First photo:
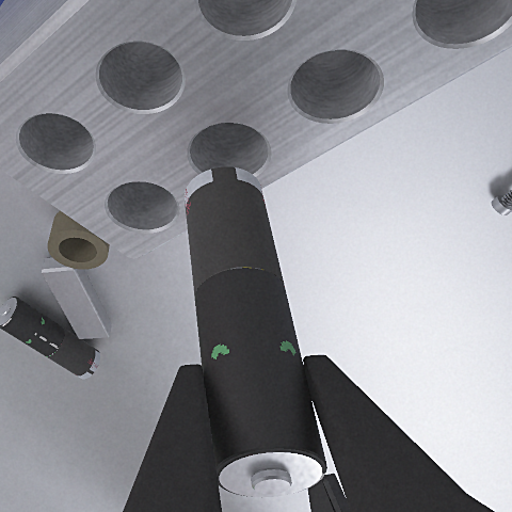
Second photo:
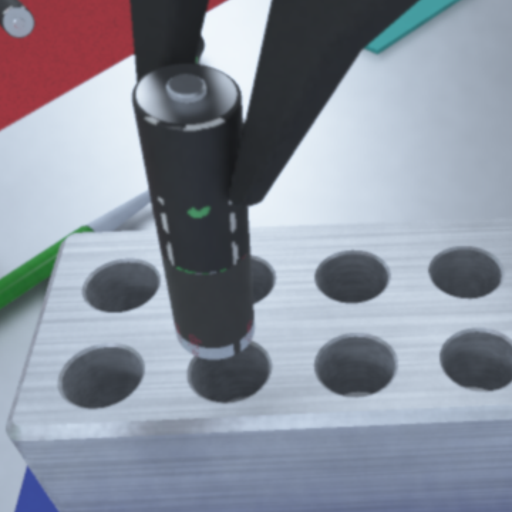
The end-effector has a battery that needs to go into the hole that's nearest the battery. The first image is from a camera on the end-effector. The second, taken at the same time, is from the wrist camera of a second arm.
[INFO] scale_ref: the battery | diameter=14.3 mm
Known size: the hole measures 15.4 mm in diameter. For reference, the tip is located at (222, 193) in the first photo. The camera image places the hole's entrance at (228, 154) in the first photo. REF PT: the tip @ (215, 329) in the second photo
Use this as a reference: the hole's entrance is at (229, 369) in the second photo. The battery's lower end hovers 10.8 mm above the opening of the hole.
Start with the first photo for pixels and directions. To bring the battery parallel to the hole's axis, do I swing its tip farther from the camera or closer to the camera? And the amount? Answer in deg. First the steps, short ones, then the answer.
If it were straight, the battery would be seen about 46° from end-on
It's seen about 46° from end-on
Its rear end leans 46 - 46 = 0°
Answer: 0 degrees
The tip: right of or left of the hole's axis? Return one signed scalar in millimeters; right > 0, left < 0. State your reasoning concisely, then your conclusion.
Tip at (222, 193), hole at (228, 154)
Gap along the axis ≈ 10.8 mm
Pushed straight in, it lands at (222, 154)
Its miss has a component of 6.2 px left
Scale that way ≈ 5.12 px/mm
Offset = 6.2 / 5.12 = 1.2 mm
Answer: -1.2
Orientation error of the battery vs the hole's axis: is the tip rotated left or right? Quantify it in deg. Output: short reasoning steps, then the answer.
Tip at (222, 193)
50 mm back along its center line: (270, 475)
If it were straight, that would be at (223, 478)
The difference has a component of 47.1 px right
At about 8.05 px/mm, that's 47.1 / 8.05 = 5.9 mm
Its rear end leans asin(5.9 / 50) = 7° that way, so its tip points left
Answer: 7 degrees left
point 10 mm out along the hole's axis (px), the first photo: (229, 190)
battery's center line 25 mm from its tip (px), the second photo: (203, 230)
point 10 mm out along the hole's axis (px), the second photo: (221, 335)
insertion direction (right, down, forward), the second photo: [0.00, 0.62, 0.78]
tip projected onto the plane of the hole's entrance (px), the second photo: (225, 366)
